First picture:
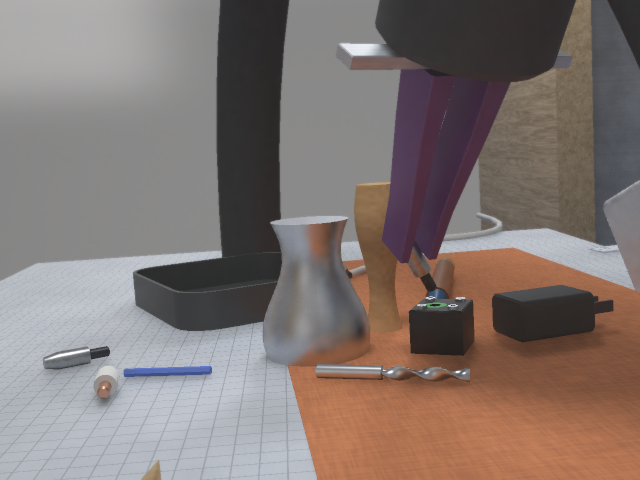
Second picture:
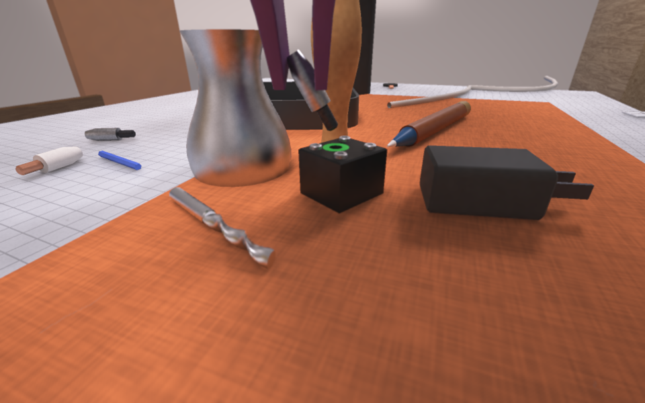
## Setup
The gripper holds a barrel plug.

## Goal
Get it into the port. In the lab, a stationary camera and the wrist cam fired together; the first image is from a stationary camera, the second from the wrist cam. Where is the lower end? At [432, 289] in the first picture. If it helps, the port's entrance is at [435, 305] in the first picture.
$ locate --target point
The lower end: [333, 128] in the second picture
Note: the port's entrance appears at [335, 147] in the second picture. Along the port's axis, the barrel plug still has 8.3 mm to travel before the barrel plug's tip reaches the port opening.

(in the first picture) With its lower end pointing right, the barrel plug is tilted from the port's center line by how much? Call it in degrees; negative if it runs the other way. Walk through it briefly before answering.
Lower end at [432, 289]
20 mm back along its center line: [414, 257]
If it were straight, that would be at [430, 250]
The difference has a component of 16.4 px left
At about 1.99 px/mm, that's 16.4 / 1.99 = 8.2 mm
Its top leans asin(8.2 / 20) = 24° that way, so its lower end points right
Final answer: 24

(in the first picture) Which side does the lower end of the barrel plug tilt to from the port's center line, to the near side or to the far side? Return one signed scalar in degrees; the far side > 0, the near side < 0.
17

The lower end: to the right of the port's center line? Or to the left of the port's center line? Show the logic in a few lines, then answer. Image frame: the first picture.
Lower end at [432, 289], port at [435, 305]
Gap along the axis ≈ 8.3 mm
Pushed straight in, it lands at [433, 305]
Its miss has a component of 1.8 px left
Scale that way ≈ 1.97 px/mm
Offset = 1.8 / 1.97 = 0.9 mm
Final answer: Left
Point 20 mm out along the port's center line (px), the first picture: [433, 266]
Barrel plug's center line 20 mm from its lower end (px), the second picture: [310, 86]
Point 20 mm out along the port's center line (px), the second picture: [336, 101]
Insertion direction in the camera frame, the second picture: [0.01, 0.89, 0.46]
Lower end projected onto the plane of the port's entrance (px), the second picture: [333, 147]
